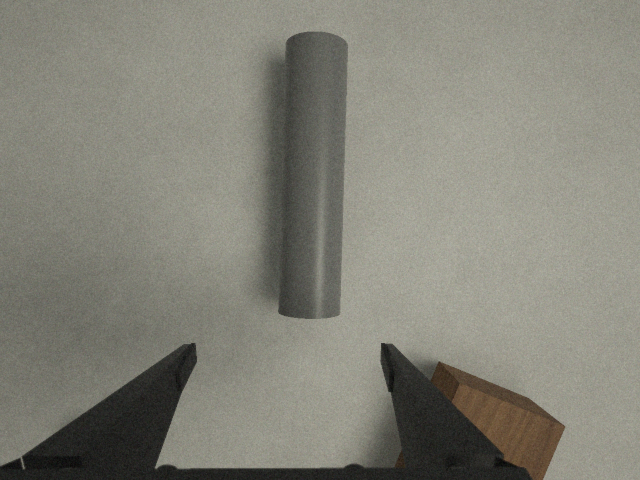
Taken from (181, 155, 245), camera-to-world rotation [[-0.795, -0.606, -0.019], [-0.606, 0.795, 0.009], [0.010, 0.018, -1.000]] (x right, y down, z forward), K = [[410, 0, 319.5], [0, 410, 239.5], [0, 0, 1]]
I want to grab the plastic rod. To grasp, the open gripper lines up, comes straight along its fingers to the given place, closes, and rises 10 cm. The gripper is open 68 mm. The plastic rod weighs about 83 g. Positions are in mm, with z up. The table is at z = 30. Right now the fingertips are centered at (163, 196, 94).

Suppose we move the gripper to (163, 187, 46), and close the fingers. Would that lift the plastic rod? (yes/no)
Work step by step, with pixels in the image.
Open fingertips: (236, 308) and (376, 308)
Their height above the table: 16 mm
Way in: clear.
The fingers overlap it by 14 mm from their tips.
Width at the pads: 29 mm
Once gripped, the pads press on it about 5° from head-on.
Weight: about 83 g
Center of mass: (313, 180)
The pads can hold that.
Answer: yes
